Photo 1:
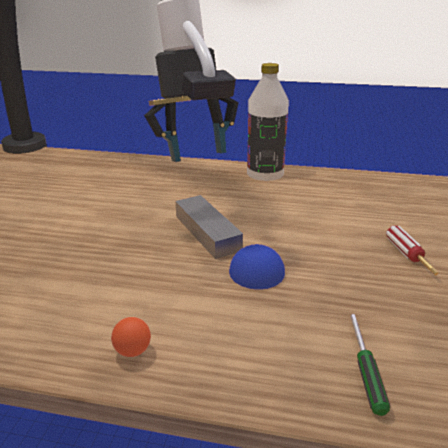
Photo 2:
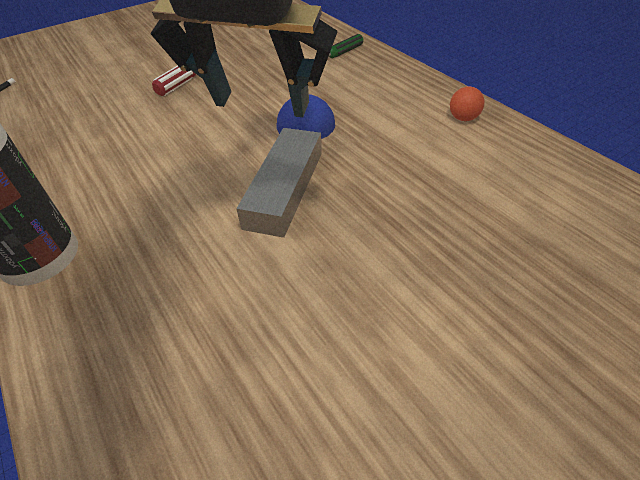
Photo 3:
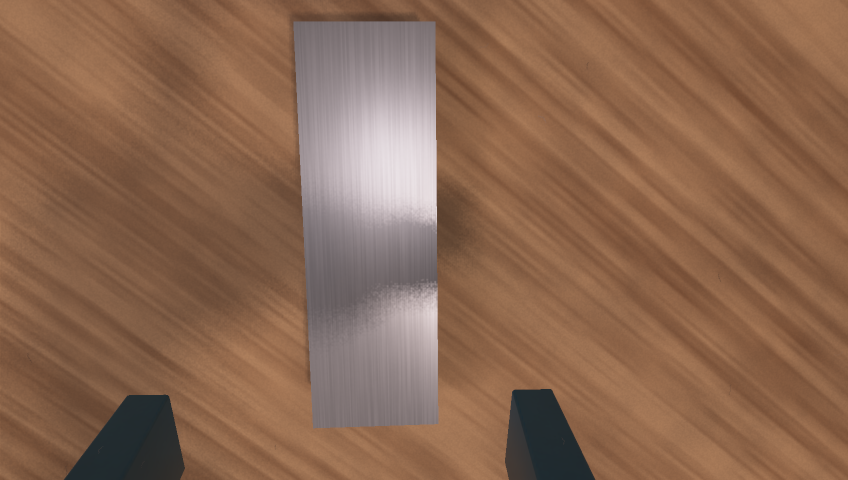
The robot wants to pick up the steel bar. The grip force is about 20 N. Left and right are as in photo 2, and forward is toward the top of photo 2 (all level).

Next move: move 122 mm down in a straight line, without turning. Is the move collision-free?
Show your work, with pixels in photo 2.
Path of the gripper's tip: (262, 103) to (277, 209)
Height above the table: 112 mm to -10 mm
After 110 mm, a finger hits the table at (244, 203).
Answer: No
